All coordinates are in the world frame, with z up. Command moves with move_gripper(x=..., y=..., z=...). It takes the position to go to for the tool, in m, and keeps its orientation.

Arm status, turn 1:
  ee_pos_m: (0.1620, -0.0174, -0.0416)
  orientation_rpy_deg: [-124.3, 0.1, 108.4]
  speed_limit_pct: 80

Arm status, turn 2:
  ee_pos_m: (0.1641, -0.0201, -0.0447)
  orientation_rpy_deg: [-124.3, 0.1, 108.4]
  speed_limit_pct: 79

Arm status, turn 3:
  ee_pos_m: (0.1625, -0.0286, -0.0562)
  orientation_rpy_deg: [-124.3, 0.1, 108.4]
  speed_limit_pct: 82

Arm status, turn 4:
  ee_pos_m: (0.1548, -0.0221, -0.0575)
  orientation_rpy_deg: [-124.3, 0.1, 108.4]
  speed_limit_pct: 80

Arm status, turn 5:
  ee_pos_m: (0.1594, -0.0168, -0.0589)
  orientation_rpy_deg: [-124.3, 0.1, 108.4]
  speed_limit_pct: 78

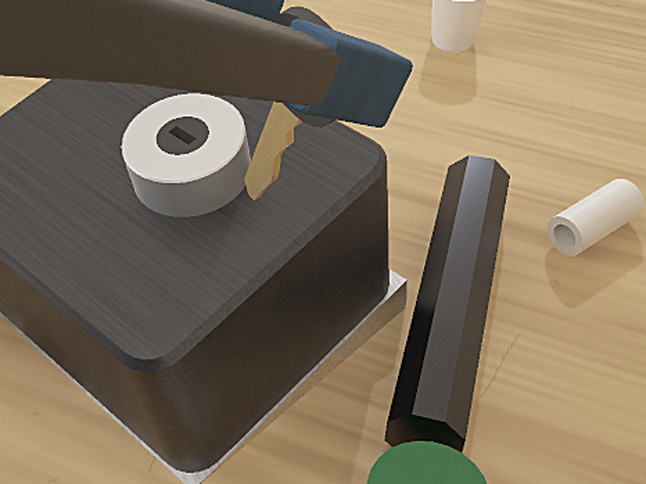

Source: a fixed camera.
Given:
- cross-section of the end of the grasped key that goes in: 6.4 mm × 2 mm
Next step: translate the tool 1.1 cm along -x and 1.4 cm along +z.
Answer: move_gripper(x=0.1484, y=-0.0168, z=-0.0449)

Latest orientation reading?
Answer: [-124.3, 0.1, 108.4]

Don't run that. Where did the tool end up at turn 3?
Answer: (0.1625, -0.0286, -0.0562)
